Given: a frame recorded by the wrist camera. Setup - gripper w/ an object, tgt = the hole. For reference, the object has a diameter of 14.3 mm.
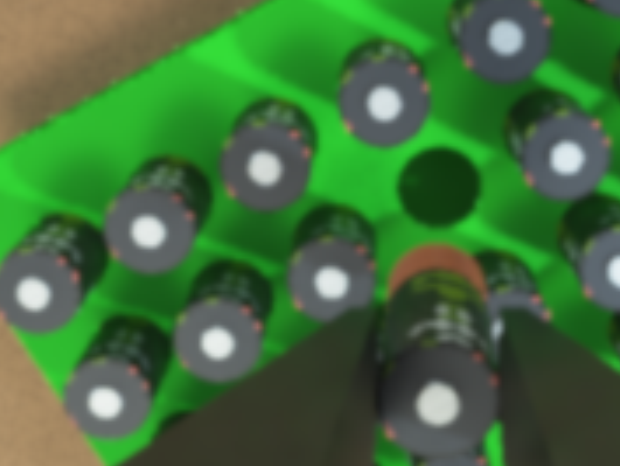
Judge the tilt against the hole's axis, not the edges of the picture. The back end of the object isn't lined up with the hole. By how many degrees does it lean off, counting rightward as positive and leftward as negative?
-3°

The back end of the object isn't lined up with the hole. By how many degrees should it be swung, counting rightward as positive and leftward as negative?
+3°

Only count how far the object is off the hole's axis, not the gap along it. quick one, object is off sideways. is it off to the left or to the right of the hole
to the left

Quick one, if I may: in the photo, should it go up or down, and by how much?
Up, 7.1 mm

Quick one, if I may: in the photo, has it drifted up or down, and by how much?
Down, 7.1 mm

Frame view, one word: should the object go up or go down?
up

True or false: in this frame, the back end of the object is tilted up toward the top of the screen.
True

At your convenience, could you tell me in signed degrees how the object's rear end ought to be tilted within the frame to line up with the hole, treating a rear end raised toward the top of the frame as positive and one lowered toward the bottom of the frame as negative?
-2°

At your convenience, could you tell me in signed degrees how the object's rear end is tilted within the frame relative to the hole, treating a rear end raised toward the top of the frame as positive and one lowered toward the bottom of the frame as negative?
+2°
